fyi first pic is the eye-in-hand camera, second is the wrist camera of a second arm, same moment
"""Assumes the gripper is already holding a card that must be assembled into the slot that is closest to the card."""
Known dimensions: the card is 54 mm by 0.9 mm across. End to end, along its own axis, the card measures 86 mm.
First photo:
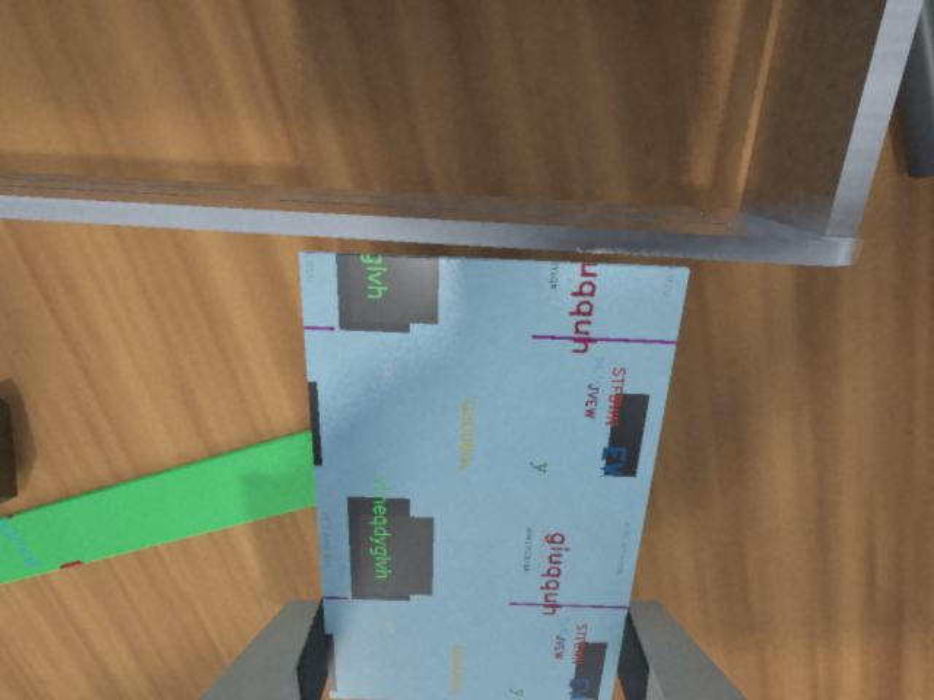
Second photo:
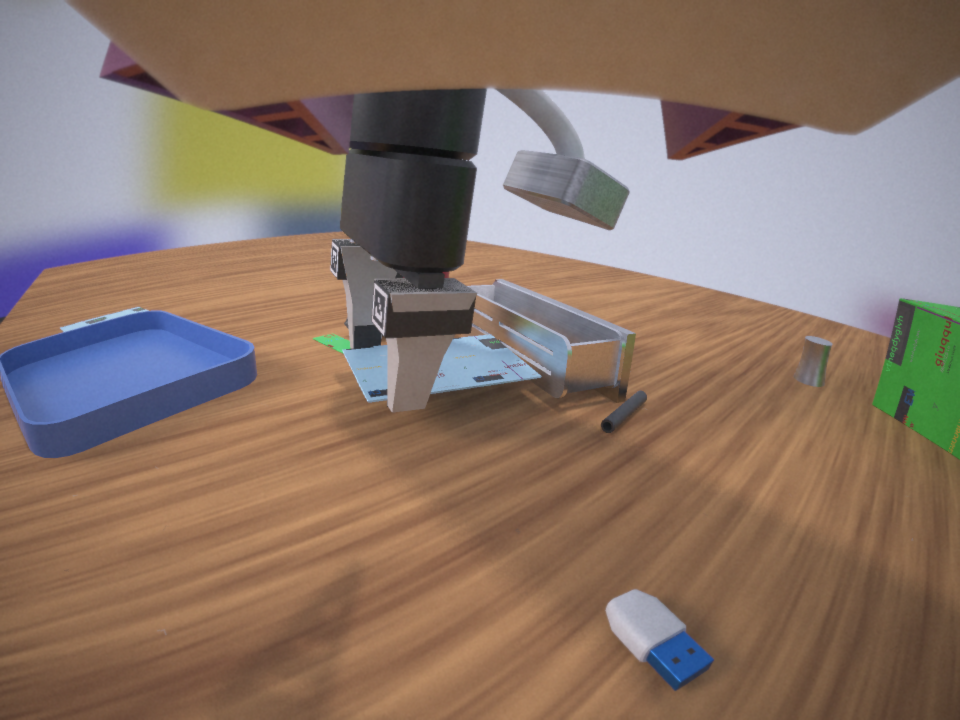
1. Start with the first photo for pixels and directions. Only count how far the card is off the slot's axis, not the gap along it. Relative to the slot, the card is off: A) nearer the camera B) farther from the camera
A
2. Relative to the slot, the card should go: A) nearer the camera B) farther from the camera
B
